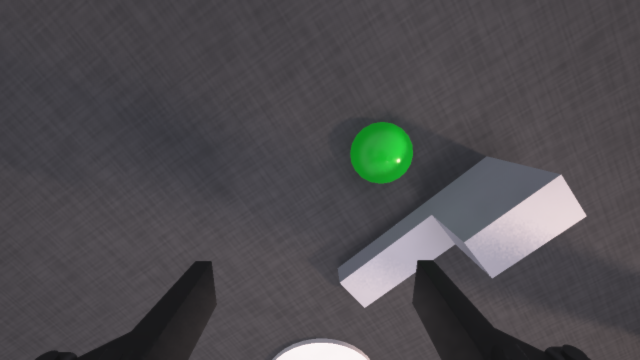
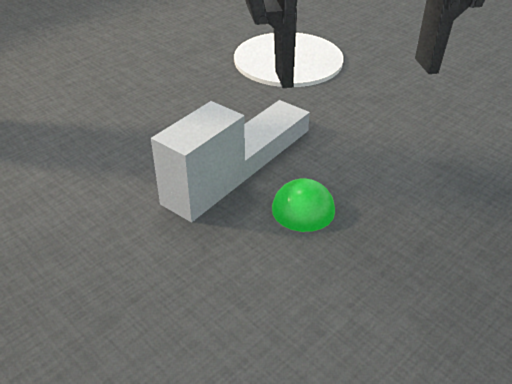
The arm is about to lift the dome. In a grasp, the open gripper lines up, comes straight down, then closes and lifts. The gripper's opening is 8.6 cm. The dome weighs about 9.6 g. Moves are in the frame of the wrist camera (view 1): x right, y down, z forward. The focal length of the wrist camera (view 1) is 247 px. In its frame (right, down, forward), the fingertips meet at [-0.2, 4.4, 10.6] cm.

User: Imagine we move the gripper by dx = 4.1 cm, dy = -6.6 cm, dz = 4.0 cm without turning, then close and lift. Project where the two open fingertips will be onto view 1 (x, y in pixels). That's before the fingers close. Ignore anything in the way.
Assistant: [312, 143] and [457, 144]

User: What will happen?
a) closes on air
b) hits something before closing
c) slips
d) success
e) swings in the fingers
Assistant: c
